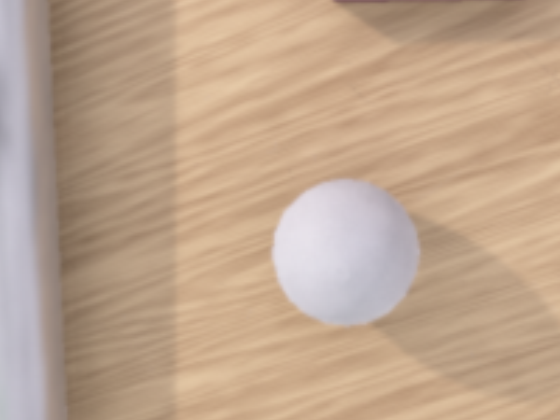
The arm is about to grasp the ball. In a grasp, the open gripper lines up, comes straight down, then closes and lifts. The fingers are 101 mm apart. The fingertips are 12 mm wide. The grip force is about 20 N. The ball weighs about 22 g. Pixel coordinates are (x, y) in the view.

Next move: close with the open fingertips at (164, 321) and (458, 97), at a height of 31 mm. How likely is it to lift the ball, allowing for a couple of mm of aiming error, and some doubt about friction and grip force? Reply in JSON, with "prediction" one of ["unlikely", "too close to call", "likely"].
{"prediction": "unlikely"}
